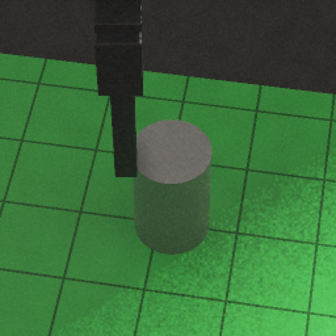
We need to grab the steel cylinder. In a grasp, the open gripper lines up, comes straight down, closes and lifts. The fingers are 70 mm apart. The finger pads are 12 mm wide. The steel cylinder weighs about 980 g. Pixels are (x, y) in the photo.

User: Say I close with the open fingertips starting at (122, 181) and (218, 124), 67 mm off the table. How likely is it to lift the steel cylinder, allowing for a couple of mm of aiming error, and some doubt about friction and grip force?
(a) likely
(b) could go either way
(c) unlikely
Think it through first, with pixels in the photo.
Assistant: Way in: clear.
The fingers overlap it by 7 mm from their tips.
Width at the pads: 46 mm
Once gripped, the pads press on it head-on.
Weight: about 980 g
Center of mass: (171, 188), 3 mm horizontally from the middle of where it's gripped
The pads can hold that.
Answer: a
